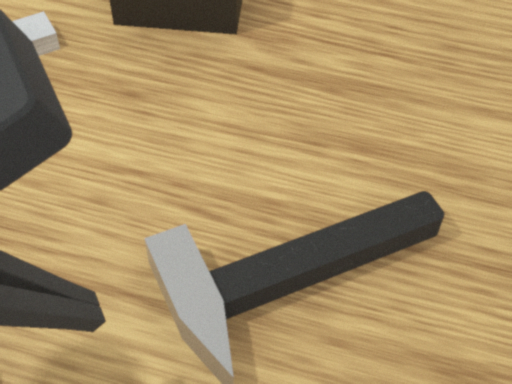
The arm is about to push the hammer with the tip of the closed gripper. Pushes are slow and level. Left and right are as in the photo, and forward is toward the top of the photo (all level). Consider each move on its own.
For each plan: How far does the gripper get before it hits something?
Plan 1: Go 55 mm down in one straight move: All the way
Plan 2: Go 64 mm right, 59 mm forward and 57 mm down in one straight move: About 80 mm
